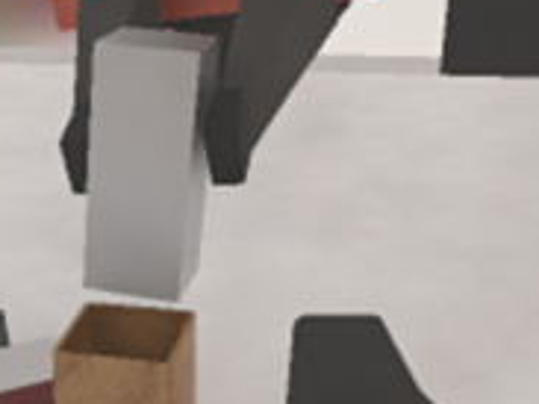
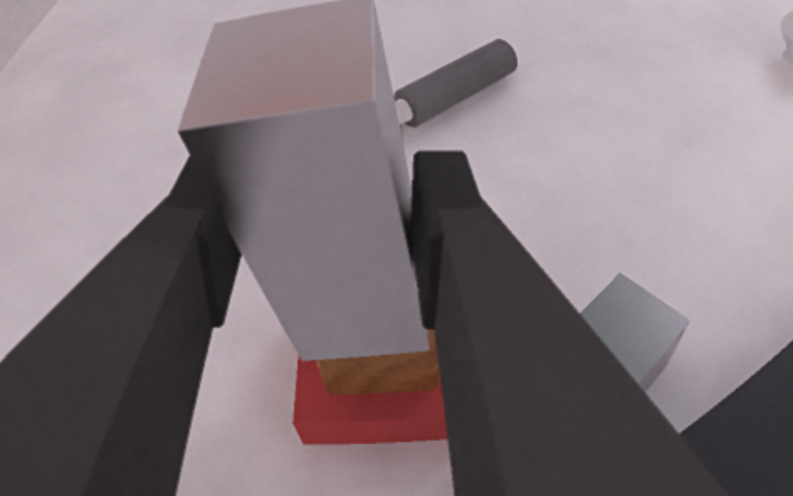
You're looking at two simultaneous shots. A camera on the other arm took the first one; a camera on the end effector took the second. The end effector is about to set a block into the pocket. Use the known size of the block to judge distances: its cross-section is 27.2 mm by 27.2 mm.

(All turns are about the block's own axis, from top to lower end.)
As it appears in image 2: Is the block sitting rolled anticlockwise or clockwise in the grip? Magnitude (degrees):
0.8° clockwise
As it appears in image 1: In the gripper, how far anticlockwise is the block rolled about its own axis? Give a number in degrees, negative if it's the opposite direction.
-0.8
